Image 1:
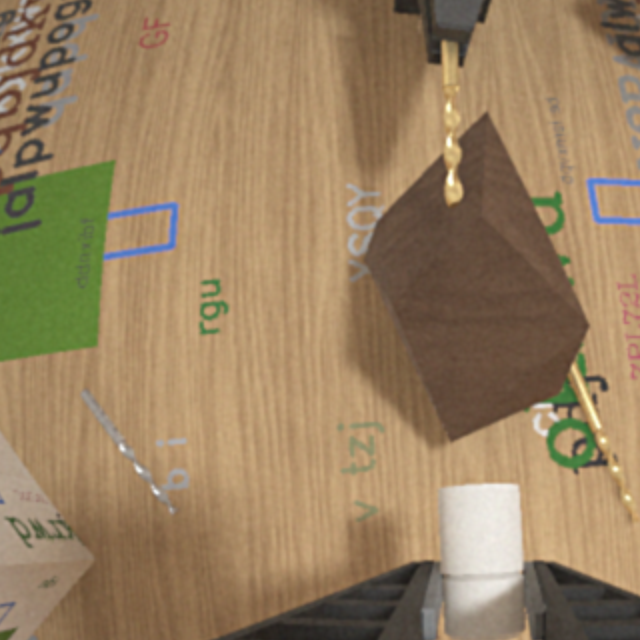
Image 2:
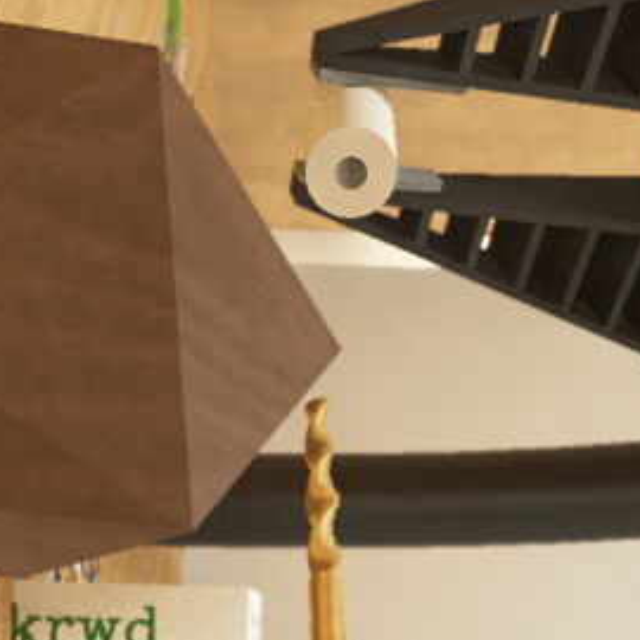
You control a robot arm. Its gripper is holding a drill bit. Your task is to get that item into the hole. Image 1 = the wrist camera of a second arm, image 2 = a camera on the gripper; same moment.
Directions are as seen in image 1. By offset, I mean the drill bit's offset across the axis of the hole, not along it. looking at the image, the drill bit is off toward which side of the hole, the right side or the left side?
the left side

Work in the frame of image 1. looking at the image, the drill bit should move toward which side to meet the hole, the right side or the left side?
the right side

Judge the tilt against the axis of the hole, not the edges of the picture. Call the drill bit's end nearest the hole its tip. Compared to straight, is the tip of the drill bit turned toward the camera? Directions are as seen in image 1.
No

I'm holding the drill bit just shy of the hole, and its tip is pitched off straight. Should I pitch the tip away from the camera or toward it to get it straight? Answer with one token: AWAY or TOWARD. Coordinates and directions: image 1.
TOWARD

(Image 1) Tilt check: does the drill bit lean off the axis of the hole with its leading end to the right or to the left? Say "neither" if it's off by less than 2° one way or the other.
neither

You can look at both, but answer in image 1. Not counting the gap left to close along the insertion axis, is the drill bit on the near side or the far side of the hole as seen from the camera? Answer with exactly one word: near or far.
far
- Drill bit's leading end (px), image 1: (454, 204)
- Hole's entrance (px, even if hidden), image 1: (478, 487)
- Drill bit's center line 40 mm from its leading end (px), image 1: (450, 64)
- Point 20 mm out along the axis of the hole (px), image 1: (473, 382)
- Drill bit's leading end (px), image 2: (318, 403)
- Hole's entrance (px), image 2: (351, 173)
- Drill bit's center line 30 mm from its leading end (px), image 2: (325, 568)
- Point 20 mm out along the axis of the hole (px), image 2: (353, 233)
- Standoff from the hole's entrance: 61.3 mm
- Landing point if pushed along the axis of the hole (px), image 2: (320, 182)
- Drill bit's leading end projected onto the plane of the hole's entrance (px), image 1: (466, 490)
